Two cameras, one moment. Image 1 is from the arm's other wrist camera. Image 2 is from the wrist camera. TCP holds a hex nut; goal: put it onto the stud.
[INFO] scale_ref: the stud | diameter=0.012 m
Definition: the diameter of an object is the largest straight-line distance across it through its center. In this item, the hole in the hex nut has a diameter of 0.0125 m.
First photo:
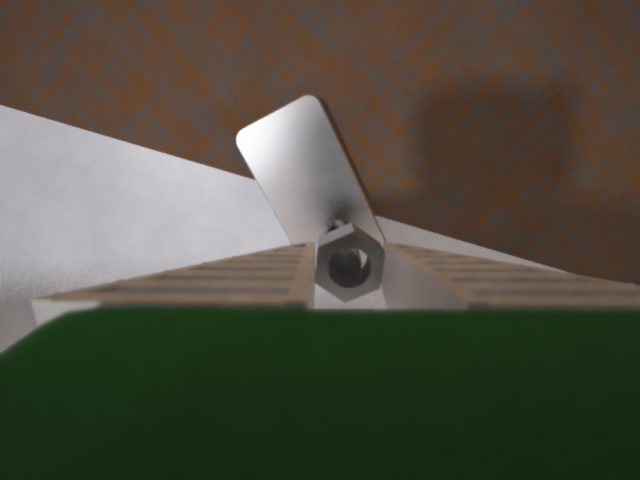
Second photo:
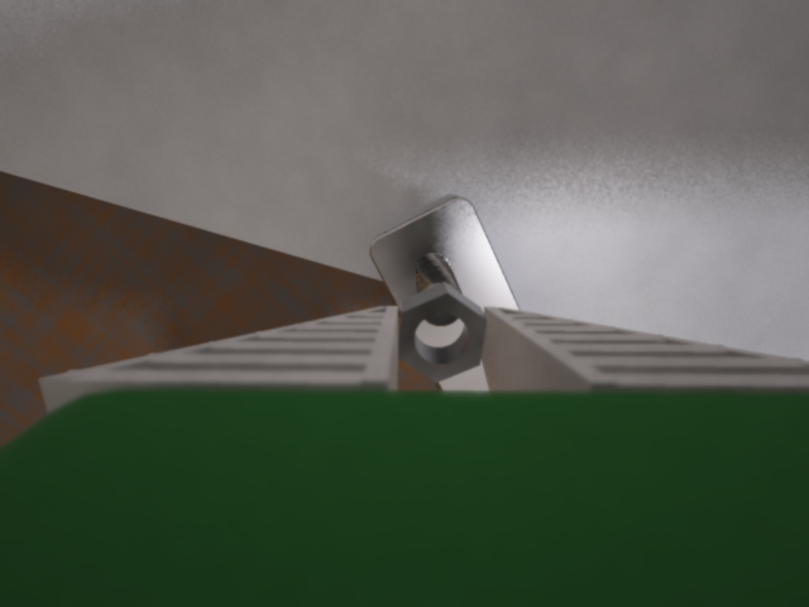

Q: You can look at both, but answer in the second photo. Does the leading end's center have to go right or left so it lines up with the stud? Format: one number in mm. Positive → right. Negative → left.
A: 1.7
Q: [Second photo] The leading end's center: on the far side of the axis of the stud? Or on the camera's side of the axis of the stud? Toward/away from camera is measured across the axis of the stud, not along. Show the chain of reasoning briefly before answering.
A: The second photo: leading end at (438,324), stud at (441,305)
The first photo: leading end at (347,256), stud at (344,266)
Let g be the gap along the axis, d the offset away from the second photo's camera, and s the offset to the right in the second photo
s ≈ -1.7 mm
In the second photo it looks 4.4 mm out along the axis: 0.31 g + 0.95 d + 0.02 s = 4.4
In the first photo it looks -3.0 mm out along the axis: 0.37 g - 0.93 d + 0.05 s = -3.0
Solving: g = 2.1 mm, d = 4.0 mm
Final answer: far side
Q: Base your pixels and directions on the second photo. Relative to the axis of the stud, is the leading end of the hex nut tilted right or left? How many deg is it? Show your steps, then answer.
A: Leading end at (438,324)
10 mm back along its center line: (441,339)
If it were straight, that would be at (441,339)
The difference has a component of 0.0 px left
At about 4.39 px/mm, that's 0.0 / 4.39 = 0.0 mm
Its back end leans asin(0.0 / 10) = 0° that way
Final answer: 0 deg
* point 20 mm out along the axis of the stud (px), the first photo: (348,293)
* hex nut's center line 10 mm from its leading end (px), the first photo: (349,268)
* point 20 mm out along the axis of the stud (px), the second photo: (448,334)
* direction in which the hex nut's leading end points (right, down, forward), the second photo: [0.01, -0.30, 0.95]
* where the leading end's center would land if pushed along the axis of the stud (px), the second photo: (438,321)
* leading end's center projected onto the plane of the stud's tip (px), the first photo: (346,253)
